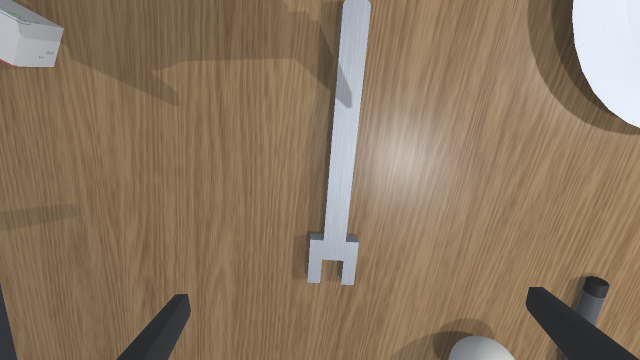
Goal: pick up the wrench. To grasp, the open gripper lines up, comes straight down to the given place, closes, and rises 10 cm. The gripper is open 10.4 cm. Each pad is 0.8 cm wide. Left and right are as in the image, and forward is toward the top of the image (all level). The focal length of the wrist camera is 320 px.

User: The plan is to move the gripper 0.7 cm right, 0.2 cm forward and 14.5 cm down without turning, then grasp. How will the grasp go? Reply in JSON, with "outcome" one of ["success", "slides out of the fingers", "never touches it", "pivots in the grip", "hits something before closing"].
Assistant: {"outcome": "never touches it"}
